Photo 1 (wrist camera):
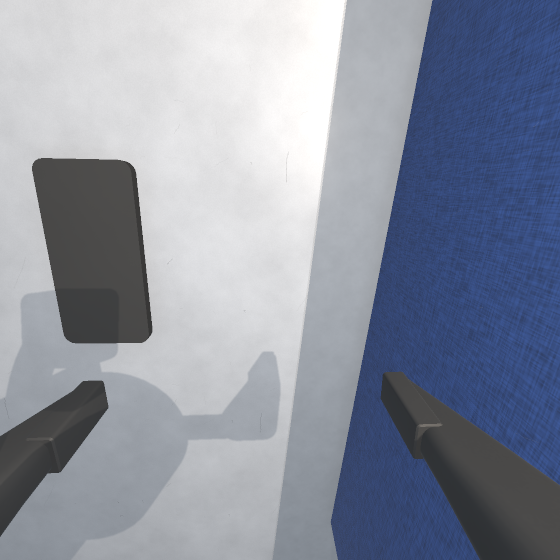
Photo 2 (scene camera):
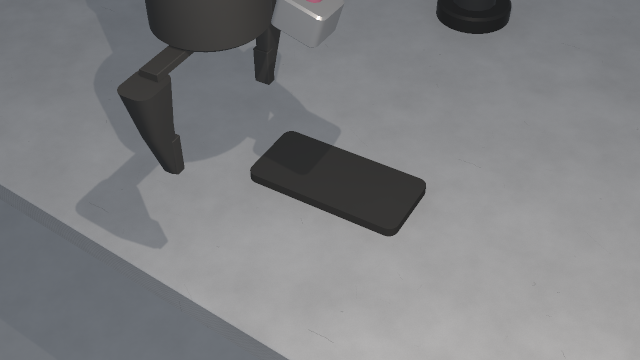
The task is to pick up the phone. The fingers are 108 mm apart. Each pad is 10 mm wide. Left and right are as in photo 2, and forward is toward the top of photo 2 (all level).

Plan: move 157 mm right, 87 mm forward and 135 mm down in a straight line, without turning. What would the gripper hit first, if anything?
Nothing
